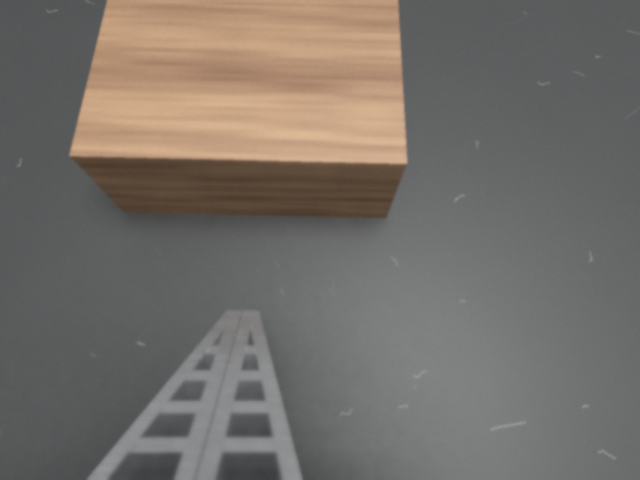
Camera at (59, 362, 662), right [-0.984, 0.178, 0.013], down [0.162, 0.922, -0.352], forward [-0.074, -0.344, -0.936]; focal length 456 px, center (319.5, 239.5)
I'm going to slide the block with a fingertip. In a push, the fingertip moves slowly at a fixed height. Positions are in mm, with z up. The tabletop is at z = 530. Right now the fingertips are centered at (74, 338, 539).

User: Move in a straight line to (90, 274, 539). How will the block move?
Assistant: It slides, and turns clockwise by about 30° (seen from above).

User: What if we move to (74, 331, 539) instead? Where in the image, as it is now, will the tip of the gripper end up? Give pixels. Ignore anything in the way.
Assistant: (240, 303)

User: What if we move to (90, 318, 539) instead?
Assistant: (178, 267)

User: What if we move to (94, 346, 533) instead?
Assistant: (176, 374)

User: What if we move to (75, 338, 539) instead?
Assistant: (240, 328)
